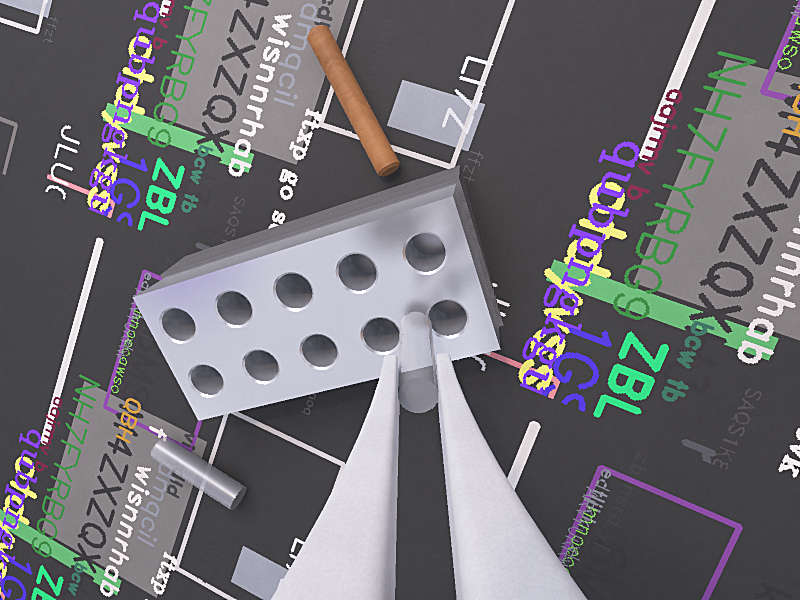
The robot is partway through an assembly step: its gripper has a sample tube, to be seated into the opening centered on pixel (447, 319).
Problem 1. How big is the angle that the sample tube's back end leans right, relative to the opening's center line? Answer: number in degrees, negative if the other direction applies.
+7.2
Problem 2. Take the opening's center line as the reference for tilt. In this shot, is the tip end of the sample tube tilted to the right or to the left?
It's tilted to the left.
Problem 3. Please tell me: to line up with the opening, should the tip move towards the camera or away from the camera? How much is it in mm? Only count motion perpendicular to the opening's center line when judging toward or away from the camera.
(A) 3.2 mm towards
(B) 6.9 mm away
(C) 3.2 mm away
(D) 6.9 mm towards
A
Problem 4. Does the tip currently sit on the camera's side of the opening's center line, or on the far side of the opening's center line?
far side
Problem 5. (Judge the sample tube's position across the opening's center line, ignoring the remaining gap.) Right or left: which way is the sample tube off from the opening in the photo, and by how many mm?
Left, 12.3 mm
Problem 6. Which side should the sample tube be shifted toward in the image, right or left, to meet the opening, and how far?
Right, 12.3 mm
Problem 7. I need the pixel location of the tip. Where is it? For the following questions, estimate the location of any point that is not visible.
(415, 324)
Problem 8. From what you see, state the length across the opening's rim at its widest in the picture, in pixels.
39
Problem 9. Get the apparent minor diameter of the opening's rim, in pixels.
35
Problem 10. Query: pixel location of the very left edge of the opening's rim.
(428, 315)
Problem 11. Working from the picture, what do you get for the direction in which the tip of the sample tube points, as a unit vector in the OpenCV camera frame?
[0.02, -0.37, 0.93]
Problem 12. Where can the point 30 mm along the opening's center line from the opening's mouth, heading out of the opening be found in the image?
(442, 352)
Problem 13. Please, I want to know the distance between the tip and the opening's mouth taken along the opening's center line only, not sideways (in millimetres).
5.0
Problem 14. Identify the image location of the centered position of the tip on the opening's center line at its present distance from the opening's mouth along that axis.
(446, 324)
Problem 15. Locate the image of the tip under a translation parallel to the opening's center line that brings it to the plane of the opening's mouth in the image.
(417, 320)
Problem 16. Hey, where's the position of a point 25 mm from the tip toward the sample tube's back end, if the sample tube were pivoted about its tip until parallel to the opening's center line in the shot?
(408, 353)
